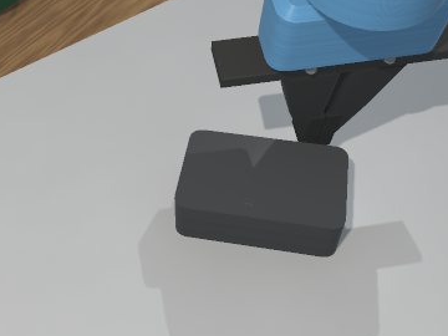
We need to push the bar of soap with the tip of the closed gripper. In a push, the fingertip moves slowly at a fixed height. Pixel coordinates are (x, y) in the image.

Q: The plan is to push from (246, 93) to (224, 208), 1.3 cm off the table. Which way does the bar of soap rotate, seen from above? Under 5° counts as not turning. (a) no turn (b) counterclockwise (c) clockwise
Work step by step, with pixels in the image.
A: In the image, it goes mostly down.
The center of mass is at (261, 191).
The push's line passes left of the center of mass.
Pushing down, left of the center of mass, turns it counterclockwise.
Answer: b
